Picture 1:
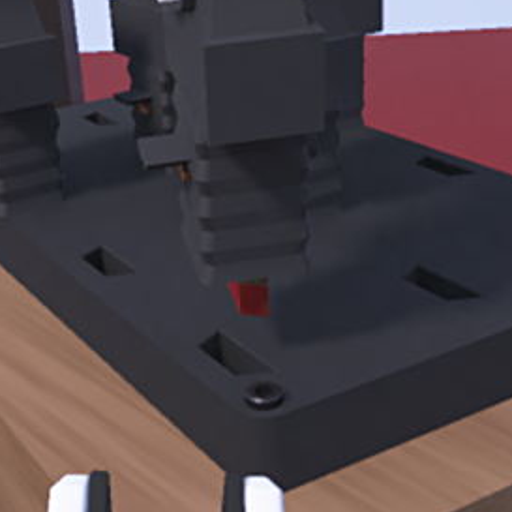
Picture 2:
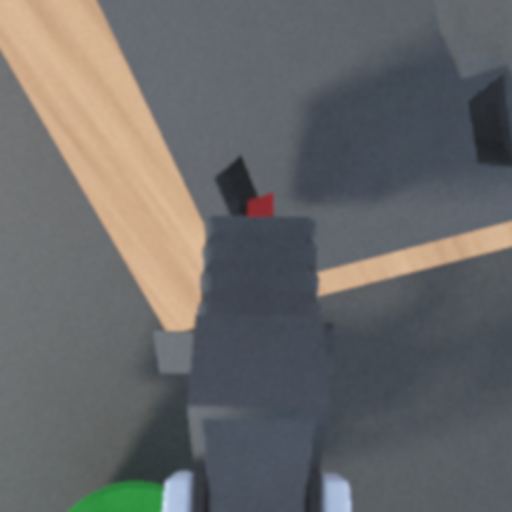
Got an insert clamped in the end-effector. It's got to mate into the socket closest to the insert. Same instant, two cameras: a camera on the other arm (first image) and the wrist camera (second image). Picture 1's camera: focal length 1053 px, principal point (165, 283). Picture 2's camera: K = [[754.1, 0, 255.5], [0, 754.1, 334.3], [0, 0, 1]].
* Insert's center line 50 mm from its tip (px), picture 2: (257, 452)
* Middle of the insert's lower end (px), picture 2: (260, 224)
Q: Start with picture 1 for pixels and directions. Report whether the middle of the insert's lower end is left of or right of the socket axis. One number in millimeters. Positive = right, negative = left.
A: 3.1
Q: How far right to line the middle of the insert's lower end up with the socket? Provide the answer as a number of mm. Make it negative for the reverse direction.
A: -3.1
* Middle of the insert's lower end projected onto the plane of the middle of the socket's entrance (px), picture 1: (247, 346)
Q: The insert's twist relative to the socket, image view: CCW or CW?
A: CW
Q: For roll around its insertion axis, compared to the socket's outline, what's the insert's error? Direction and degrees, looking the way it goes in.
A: Clockwise 19.5°
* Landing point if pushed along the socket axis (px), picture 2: (260, 193)
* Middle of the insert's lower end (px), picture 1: (245, 295)
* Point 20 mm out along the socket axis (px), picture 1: (225, 256)
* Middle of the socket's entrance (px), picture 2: (242, 201)
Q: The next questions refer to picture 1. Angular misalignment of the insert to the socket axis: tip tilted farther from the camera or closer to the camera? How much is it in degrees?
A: Farther, 6.8°
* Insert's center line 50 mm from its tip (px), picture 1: (236, 32)
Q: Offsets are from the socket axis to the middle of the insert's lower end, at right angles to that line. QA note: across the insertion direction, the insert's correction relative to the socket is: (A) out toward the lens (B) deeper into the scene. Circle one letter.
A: A
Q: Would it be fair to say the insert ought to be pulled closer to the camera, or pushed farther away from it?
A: pulled
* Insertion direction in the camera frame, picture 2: [0.00, -0.69, 0.73]
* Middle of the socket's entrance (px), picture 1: (231, 354)
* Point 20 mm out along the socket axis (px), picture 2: (241, 262)
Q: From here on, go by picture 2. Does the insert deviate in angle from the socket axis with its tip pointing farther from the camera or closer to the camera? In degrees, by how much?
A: Closer, 6.8°
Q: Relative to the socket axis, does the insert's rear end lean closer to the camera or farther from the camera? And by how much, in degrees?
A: Farther, 6.8°
